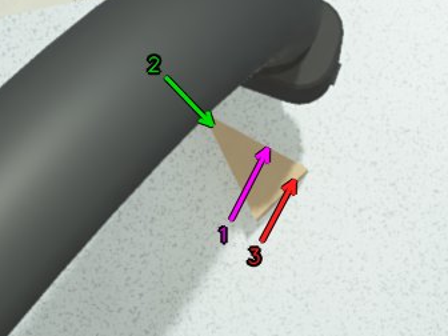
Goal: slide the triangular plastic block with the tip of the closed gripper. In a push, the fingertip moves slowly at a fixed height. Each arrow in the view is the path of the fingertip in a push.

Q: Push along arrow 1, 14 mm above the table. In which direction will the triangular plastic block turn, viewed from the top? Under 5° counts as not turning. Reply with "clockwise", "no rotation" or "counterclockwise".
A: counterclockwise
